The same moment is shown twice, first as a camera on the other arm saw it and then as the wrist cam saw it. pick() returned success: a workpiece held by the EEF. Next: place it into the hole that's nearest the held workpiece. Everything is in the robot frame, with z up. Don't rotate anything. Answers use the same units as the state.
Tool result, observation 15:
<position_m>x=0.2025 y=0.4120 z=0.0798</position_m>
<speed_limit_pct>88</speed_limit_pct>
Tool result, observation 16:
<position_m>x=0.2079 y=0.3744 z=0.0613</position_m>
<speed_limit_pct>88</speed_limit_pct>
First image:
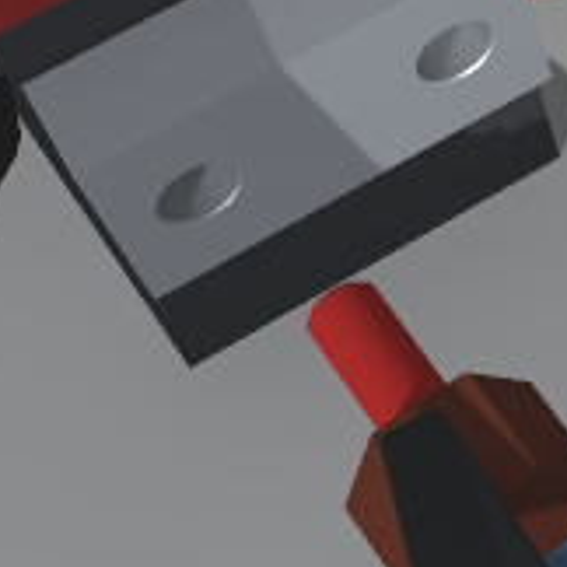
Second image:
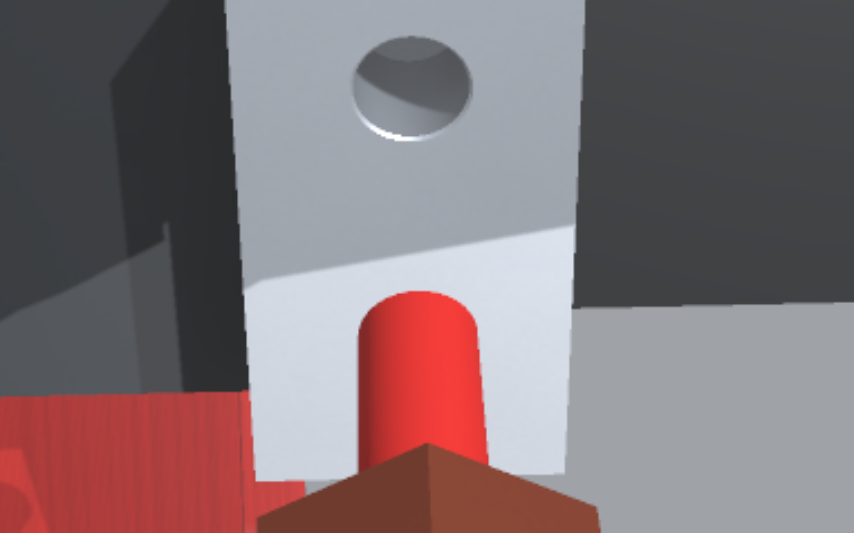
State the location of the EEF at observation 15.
x=0.2025 y=0.4120 z=0.0798

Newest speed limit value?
88%
